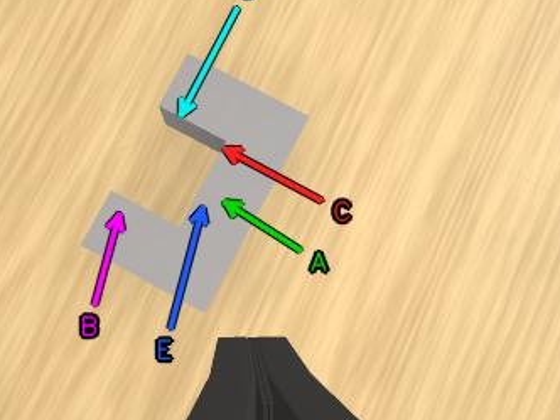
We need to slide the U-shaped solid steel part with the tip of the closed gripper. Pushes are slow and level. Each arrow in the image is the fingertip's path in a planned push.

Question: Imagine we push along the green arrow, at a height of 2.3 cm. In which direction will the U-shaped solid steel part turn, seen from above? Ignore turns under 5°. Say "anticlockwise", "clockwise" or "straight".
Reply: straight
